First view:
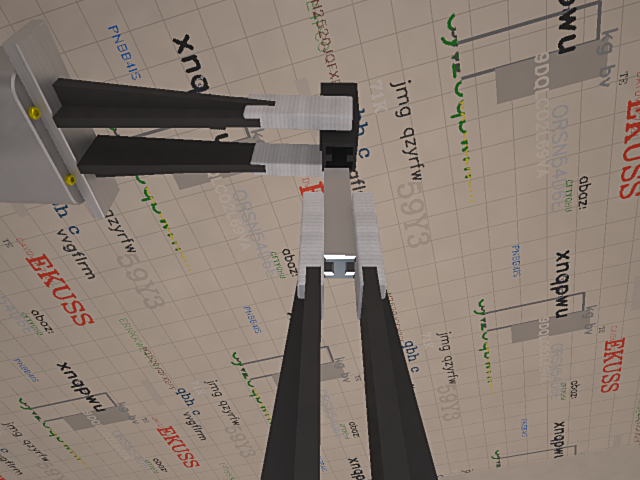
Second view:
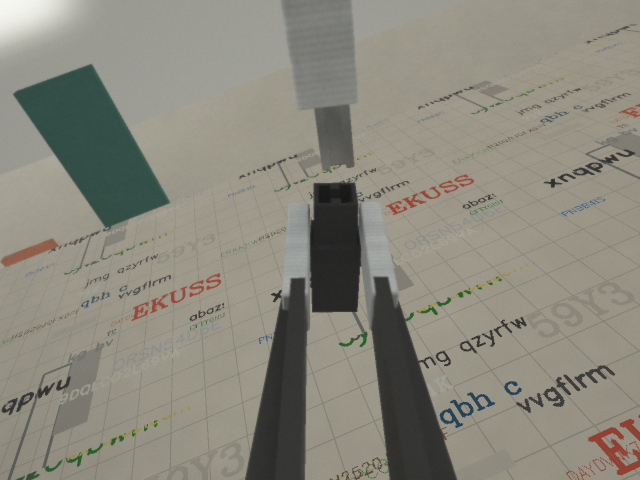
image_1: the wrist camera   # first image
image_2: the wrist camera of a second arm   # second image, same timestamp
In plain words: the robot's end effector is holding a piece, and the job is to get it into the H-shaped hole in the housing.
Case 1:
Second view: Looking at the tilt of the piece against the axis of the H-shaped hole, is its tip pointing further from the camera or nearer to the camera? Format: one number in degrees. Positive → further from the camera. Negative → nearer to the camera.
-1
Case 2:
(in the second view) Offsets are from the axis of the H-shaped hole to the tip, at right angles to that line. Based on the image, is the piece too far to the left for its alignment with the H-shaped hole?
No
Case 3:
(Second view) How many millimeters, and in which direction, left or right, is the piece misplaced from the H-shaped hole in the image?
0.7 mm, right
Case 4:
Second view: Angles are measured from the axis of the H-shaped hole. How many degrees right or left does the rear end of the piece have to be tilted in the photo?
6° right.
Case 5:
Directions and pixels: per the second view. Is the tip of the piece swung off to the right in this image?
Yes.
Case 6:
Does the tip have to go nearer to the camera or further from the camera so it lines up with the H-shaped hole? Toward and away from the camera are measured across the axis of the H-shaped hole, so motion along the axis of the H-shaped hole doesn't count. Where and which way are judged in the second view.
further
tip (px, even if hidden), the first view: (336, 177)
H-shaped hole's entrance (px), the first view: (339, 158)
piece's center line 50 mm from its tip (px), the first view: (339, 265)
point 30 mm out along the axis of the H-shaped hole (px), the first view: (340, 207)
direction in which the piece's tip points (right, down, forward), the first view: [0.01, -0.65, 0.76]
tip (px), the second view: (337, 162)
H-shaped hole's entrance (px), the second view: (335, 193)
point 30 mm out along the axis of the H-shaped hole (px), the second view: (336, 103)
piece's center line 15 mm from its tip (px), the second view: (332, 115)
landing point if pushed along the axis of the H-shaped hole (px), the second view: (337, 195)
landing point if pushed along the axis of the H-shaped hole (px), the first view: (335, 159)
